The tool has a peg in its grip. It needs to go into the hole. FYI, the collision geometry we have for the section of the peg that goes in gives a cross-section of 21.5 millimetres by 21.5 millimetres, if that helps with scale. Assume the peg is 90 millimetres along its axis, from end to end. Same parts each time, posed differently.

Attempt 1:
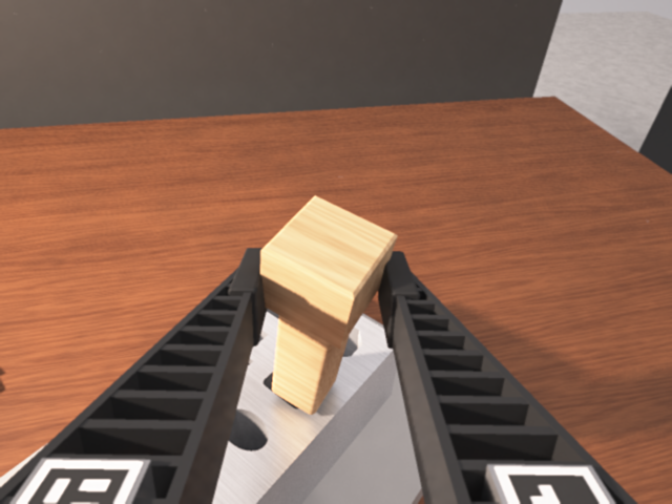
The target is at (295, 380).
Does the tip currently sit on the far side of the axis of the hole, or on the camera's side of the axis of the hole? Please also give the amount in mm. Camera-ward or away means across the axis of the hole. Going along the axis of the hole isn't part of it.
camera's side, 5.2 mm
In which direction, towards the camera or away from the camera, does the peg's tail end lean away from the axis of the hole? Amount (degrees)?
towards, 8°
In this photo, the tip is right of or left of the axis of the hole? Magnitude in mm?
right, 3.9 mm
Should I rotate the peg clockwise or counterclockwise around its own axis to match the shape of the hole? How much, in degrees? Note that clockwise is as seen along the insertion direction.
clockwise, 10°
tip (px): (304, 383)
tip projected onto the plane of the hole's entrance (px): (304, 389)

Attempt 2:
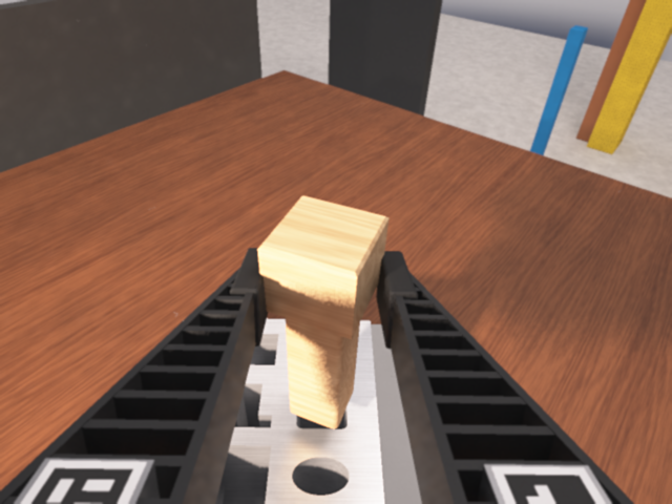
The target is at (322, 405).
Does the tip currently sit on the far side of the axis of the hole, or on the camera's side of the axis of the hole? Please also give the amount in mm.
camera's side, 4.2 mm
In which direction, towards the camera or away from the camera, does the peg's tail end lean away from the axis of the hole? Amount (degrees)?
0°
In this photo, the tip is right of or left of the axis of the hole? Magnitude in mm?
0.0 mm
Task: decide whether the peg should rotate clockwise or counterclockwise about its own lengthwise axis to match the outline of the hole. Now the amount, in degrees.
counterclockwise, 22°
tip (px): (322, 399)
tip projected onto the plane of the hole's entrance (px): (322, 414)

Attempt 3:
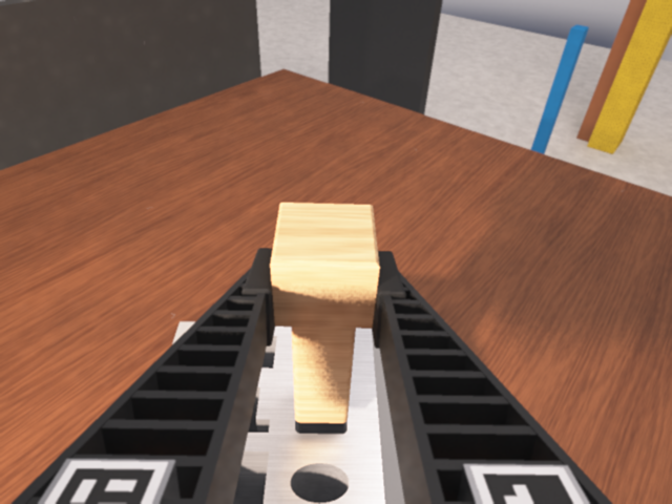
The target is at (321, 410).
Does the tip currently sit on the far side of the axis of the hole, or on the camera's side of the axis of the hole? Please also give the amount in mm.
0.0 mm
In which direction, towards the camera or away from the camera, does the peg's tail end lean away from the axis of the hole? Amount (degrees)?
0°
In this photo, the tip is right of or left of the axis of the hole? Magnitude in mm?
0.0 mm
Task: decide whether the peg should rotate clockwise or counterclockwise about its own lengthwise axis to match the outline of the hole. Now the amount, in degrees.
0°
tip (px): (321, 399)
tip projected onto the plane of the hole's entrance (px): (321, 410)

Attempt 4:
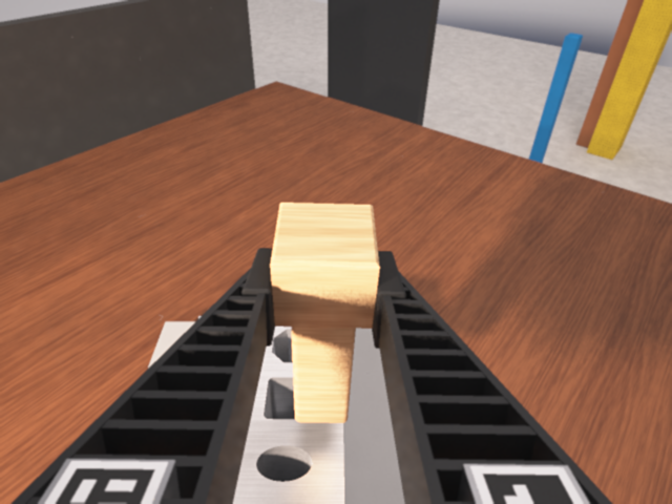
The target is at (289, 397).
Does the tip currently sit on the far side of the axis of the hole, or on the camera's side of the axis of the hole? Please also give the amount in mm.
camera's side, 12.0 mm
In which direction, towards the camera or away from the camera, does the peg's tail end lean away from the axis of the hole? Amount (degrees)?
towards, 1°
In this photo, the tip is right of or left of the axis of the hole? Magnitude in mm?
right, 14.0 mm
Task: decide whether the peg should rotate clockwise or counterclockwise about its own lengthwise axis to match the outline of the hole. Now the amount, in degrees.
0°
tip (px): (321, 399)
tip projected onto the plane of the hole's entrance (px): (322, 418)

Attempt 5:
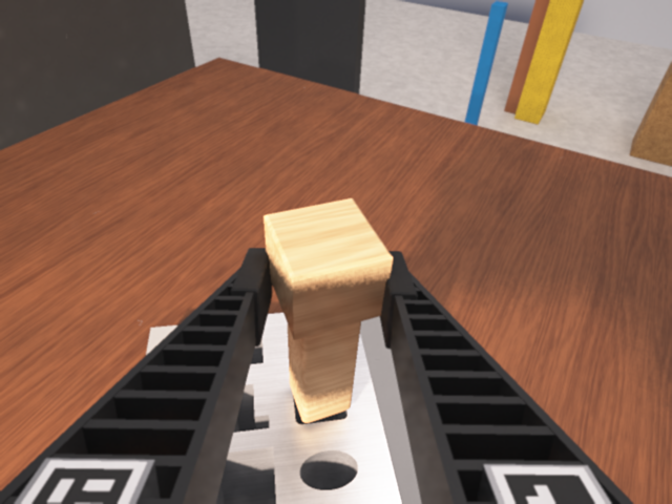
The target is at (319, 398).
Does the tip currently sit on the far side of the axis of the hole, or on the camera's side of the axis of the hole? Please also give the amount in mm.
0.0 mm
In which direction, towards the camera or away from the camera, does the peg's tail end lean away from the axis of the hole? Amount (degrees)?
towards, 1°
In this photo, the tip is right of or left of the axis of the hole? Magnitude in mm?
right, 0.2 mm
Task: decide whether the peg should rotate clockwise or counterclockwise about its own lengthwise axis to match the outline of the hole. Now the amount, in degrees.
clockwise, 12°
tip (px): (319, 393)
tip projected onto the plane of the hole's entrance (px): (319, 398)

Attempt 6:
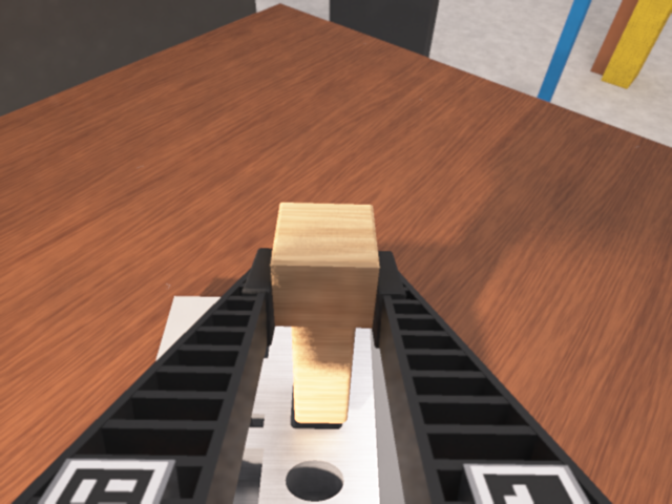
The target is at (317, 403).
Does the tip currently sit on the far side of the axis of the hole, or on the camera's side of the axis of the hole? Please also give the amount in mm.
camera's side, 0.1 mm
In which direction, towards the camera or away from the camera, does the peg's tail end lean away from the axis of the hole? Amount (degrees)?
away, 8°
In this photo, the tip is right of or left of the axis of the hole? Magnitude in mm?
right, 2.0 mm
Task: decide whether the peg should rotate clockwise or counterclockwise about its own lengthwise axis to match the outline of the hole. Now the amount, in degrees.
0°
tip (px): (321, 399)
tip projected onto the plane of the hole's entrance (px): (321, 403)

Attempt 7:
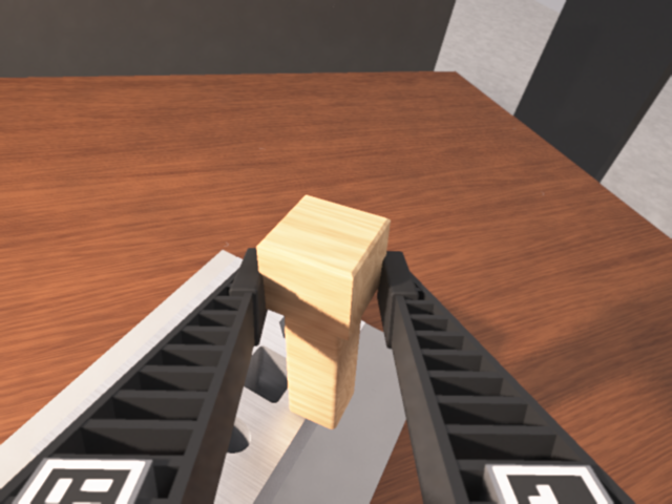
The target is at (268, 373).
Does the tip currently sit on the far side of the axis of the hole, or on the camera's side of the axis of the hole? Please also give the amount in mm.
camera's side, 8.3 mm
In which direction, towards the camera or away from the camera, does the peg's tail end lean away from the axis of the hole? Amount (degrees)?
away, 2°
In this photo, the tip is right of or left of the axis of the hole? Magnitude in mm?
right, 25.0 mm
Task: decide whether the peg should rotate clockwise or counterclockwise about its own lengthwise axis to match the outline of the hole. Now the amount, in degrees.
clockwise, 2°
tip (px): (322, 399)
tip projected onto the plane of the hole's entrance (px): (321, 401)

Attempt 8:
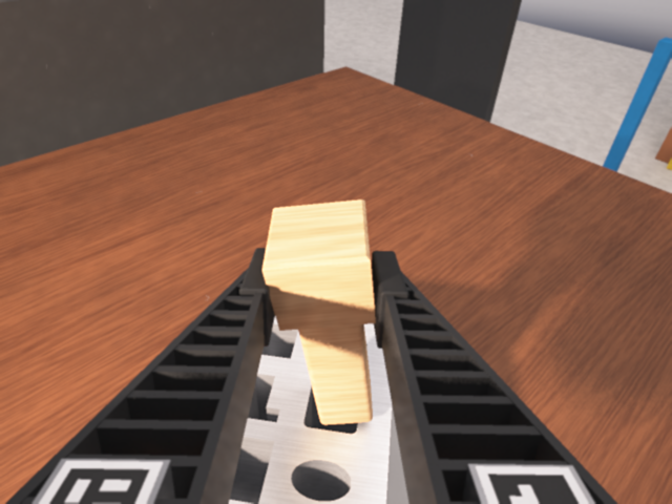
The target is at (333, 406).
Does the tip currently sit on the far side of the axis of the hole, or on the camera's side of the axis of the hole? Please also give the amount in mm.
far side, 1.9 mm
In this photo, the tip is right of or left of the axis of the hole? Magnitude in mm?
right, 5.2 mm
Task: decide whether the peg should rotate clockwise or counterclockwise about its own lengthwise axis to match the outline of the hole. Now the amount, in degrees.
clockwise, 8°
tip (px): (346, 399)
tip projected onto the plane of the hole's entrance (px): (345, 403)
